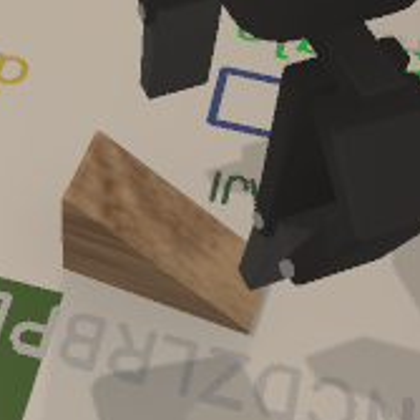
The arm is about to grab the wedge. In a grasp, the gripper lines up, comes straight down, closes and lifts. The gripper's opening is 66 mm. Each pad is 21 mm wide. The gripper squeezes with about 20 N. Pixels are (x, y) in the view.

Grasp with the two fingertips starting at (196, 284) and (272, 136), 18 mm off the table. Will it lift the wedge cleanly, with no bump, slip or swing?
No
